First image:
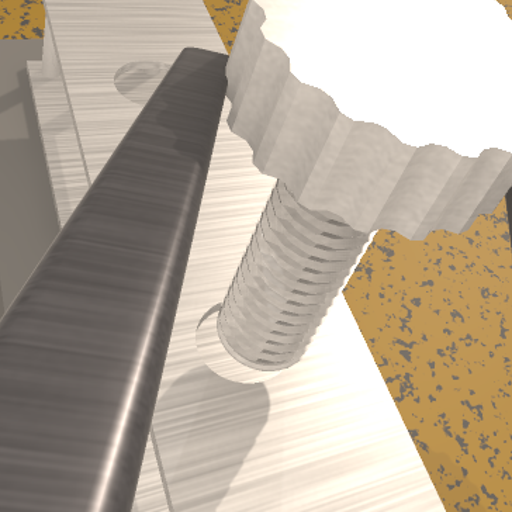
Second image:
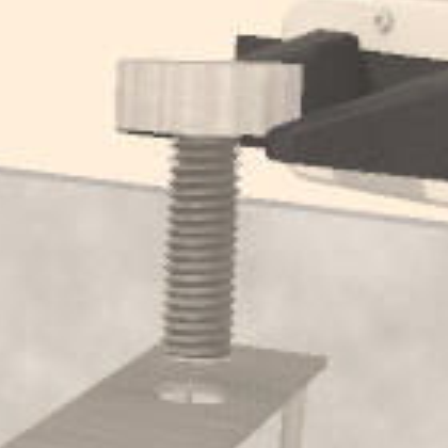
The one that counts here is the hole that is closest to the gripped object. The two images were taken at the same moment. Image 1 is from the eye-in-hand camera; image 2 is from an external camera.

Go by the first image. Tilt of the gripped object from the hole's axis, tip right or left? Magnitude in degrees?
5 deg left

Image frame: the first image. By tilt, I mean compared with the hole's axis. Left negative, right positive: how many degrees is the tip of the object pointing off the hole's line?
-5°

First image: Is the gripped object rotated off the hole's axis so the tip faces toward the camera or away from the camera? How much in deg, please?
2 deg away

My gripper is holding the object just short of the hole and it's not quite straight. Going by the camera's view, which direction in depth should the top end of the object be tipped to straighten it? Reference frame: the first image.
Away from the camera

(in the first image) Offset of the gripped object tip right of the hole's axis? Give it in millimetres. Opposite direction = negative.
2

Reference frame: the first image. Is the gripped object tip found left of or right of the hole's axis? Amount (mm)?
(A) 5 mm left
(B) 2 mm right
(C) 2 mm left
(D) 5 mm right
B

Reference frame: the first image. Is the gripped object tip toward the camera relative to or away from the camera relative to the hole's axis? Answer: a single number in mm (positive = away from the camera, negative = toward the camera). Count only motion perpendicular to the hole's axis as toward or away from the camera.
-2

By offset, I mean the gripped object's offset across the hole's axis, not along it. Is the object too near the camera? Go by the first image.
Yes
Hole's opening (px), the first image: (246, 338)
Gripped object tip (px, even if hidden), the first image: (263, 328)
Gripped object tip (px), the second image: (196, 358)
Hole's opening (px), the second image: (191, 392)
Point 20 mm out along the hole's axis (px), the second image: (198, 301)
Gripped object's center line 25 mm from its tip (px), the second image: (201, 241)
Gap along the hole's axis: 7 mm
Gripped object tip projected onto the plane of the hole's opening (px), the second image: (194, 388)
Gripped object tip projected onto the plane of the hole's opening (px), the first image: (254, 353)

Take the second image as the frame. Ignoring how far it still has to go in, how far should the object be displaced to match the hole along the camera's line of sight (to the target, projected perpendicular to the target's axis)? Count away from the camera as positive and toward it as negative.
-3 mm

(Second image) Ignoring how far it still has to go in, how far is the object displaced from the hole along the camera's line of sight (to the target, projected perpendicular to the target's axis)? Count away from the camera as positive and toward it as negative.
+3 mm
